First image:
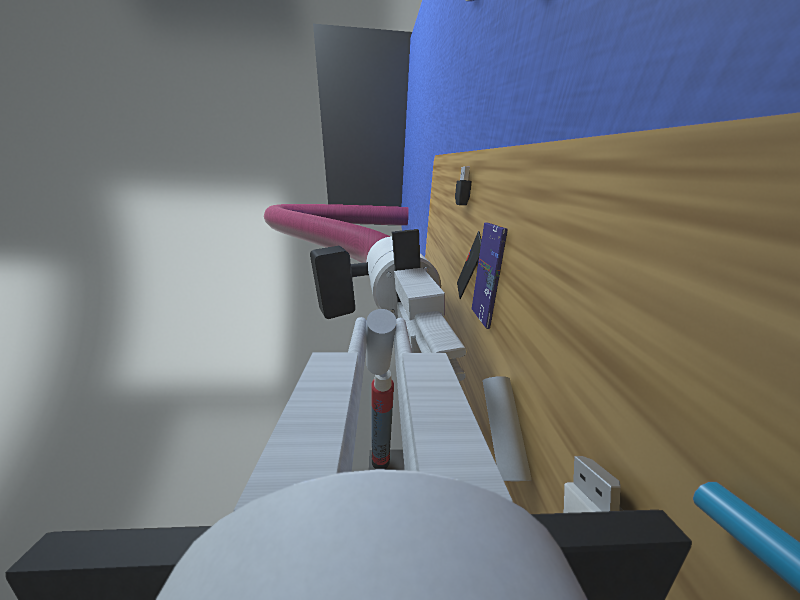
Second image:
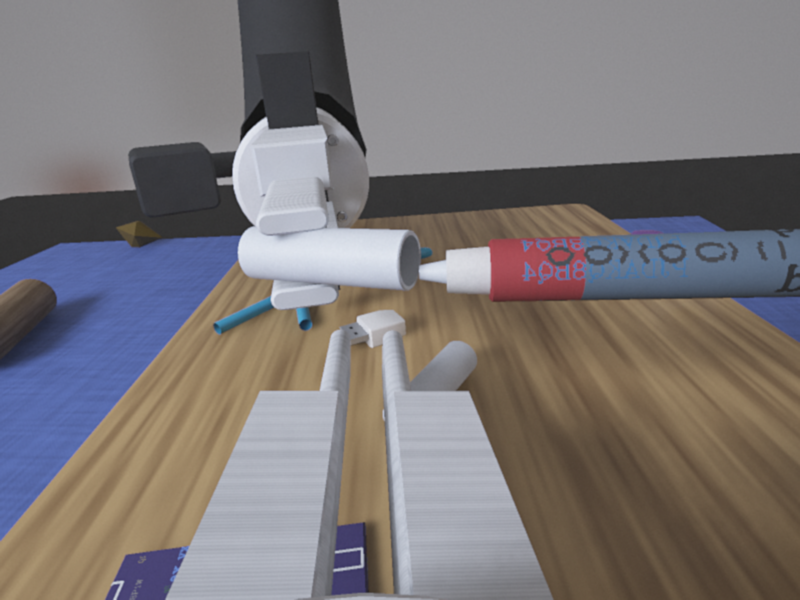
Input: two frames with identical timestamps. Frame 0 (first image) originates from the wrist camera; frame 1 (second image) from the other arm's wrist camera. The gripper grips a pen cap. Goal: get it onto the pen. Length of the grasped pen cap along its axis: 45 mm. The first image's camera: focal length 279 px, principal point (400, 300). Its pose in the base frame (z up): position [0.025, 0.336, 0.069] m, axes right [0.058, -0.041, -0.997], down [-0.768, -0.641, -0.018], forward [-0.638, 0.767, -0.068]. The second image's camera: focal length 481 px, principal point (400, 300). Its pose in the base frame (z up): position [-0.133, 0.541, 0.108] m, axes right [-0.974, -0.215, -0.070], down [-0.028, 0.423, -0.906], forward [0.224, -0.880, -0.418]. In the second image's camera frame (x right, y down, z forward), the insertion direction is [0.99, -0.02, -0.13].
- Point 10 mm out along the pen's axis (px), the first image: (383, 354)
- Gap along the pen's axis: 2.1 mm
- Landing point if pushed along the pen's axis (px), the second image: (419, 260)
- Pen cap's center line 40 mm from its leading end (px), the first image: (381, 326)
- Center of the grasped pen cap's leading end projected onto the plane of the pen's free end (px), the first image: (378, 366)
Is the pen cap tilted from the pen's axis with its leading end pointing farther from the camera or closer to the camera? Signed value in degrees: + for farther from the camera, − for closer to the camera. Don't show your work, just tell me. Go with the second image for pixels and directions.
-16.7
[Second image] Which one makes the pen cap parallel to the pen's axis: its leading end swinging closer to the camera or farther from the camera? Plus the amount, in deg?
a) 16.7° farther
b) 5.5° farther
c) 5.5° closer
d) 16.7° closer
a
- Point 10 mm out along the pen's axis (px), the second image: (377, 273)
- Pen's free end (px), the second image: (419, 272)
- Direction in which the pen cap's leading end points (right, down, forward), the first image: [-0.09, 0.63, 0.77]
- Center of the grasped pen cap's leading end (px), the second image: (410, 260)
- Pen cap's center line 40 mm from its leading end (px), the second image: (271, 253)
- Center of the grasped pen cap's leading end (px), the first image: (378, 364)
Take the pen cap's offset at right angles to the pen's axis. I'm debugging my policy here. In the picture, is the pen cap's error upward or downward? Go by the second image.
Upward
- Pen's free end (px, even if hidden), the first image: (383, 366)
